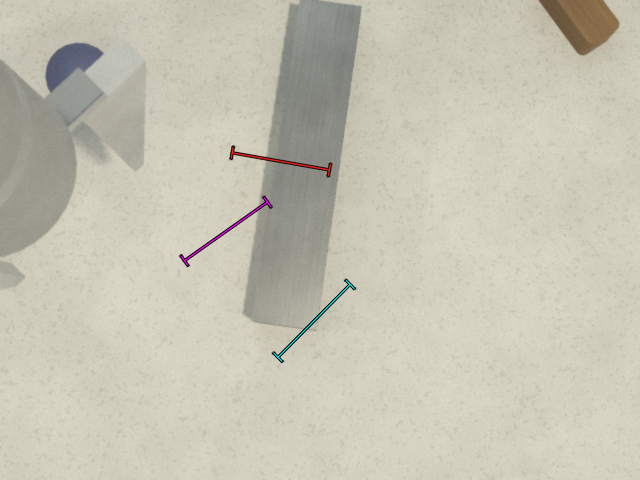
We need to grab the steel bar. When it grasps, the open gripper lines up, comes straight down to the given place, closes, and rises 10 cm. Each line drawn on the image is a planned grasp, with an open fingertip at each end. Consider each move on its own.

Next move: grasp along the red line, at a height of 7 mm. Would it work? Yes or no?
No

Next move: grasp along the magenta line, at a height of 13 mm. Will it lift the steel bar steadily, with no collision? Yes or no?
No
